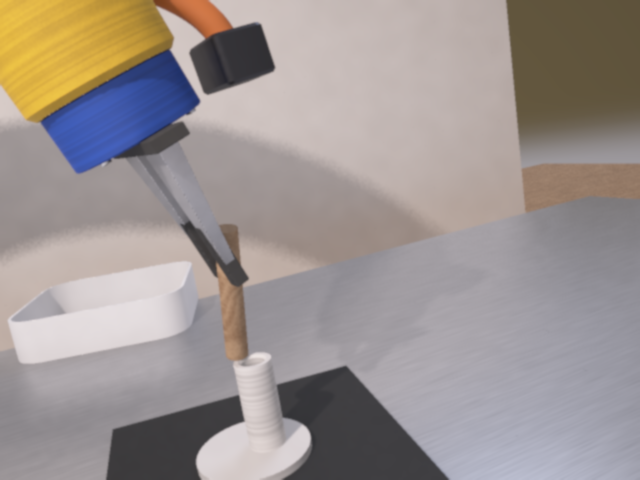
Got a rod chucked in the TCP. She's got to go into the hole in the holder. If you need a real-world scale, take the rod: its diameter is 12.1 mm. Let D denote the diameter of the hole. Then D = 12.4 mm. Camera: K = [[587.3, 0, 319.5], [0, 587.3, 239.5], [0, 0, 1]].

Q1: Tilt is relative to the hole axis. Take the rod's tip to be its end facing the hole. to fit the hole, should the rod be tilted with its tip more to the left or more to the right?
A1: right
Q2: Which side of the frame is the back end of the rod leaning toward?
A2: Right
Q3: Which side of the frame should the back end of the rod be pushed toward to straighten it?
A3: Left
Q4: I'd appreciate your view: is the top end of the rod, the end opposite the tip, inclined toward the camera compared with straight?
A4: Yes
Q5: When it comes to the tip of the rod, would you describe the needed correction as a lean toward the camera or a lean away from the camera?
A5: Toward
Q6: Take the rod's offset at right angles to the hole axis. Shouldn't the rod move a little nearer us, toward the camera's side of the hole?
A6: Yes
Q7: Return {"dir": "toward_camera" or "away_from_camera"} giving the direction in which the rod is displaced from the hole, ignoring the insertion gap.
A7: {"dir": "away_from_camera"}
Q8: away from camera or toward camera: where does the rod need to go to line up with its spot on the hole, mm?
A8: toward camera, 9.2 mm
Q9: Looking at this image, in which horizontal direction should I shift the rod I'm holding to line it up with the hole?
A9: To the right.
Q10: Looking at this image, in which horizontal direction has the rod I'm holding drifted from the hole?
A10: To the left.
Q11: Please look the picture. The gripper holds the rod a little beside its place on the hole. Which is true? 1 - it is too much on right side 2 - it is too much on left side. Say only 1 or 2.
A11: 2
